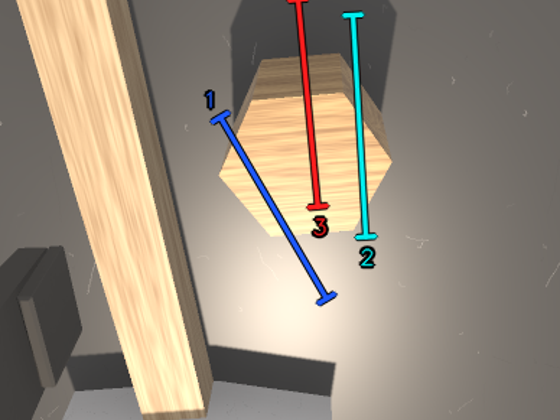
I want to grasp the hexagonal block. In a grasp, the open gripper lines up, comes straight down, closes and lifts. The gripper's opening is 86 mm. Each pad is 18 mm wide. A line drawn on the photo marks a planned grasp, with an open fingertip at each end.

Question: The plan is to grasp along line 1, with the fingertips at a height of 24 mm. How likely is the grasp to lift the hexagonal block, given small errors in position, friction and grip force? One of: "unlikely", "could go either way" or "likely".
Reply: unlikely
